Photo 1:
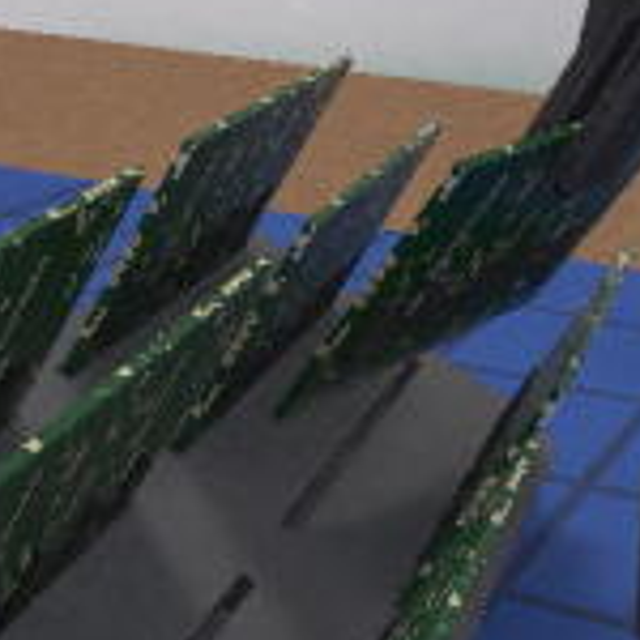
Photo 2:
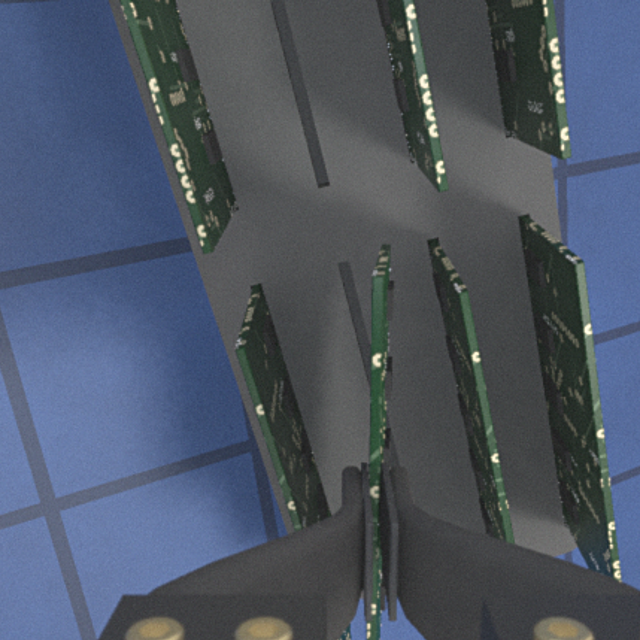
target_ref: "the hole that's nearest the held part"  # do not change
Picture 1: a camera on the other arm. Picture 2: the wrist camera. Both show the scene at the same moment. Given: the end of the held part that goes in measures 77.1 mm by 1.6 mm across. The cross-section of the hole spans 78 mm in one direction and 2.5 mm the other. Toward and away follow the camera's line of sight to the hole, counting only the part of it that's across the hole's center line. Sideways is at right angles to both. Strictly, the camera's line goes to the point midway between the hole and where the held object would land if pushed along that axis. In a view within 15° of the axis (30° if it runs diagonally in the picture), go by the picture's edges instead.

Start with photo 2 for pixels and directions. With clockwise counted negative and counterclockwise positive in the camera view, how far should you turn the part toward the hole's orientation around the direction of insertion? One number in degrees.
+14°

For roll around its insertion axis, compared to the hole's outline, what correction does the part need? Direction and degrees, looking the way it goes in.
Counterclockwise 14°

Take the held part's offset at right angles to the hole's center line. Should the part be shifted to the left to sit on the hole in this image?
No

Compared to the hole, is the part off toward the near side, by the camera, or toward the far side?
Toward the near side, 7 mm.

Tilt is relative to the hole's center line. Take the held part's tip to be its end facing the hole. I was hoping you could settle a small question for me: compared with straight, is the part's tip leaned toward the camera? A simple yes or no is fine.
No

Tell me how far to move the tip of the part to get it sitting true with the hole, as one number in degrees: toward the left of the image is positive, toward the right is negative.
5°

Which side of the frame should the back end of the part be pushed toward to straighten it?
Right

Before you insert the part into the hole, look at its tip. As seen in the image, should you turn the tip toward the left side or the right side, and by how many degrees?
The left side, 5 degrees
